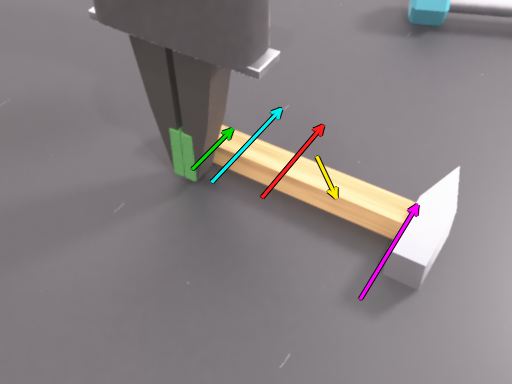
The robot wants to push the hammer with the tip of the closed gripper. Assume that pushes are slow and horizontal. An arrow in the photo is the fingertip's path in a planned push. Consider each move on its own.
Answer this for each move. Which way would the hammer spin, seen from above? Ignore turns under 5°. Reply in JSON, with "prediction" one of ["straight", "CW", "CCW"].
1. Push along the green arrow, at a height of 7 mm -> {"prediction": "CW"}
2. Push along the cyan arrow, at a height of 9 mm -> {"prediction": "CW"}
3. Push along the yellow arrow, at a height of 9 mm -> {"prediction": "CCW"}
